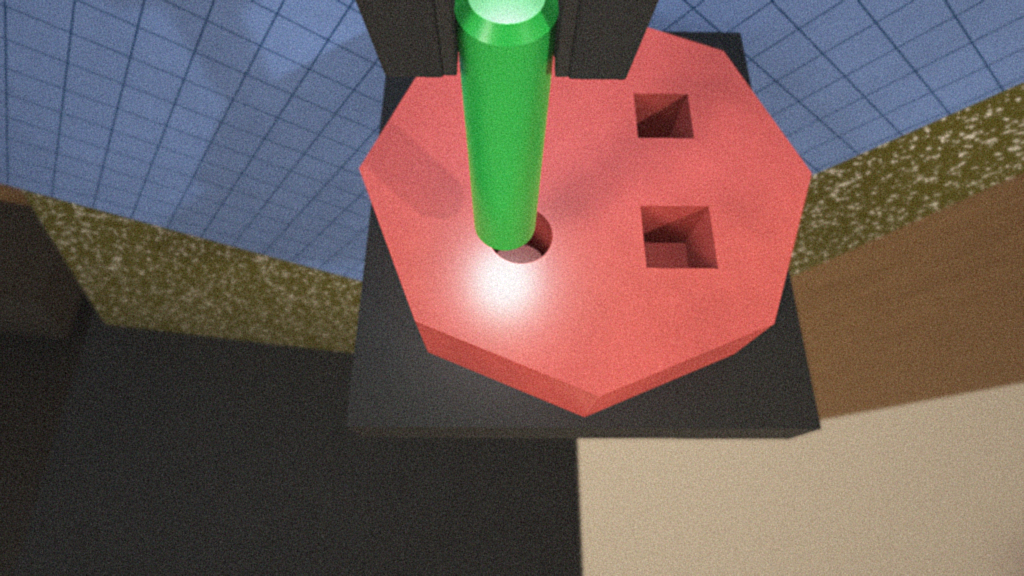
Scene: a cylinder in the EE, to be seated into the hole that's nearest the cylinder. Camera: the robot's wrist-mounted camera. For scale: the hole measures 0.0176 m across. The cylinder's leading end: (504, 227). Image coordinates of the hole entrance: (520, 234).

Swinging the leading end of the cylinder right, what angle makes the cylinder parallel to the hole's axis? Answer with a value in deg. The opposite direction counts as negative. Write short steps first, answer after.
Leading end at (504, 227)
50 mm back along its center line: (506, 78)
If it were straight, that would be at (506, 78)
The difference has a component of 0.0 px right
At about 6.12 px/mm, that's 0.0 / 6.12 = 0.0 mm
Its rear end leans asin(0.0 / 50) = 0° that way
So: 0

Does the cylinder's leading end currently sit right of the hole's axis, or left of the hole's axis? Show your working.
Leading end at (504, 227), hole at (520, 234)
Gap along the axis ≈ 15.7 mm
Pushed straight in, it lands at (504, 255)
Its miss has a component of 15.2 px left
Scale that way ≈ 3.69 px/mm
Offset = 15.2 / 3.69 = 4.1 mm
So: left

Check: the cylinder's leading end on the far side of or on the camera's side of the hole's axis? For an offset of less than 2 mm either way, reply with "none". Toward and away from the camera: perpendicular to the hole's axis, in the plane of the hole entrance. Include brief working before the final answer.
Leading end at (504, 227), hole at (520, 234)
Gap along the axis ≈ 15.7 mm
Pushed straight in, it lands at (504, 255)
Its miss has a component of 21.1 px towards the camera
Scale that way ≈ 3.29 px/mm
Offset = 21.1 / 3.29 = 6.4 mm
So: camera's side

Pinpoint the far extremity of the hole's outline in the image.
(521, 207)

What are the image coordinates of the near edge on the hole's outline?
(519, 263)

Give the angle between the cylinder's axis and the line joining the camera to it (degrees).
29

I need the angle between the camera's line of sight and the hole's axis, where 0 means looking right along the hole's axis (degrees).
28

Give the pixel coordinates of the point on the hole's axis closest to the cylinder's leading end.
(522, 205)
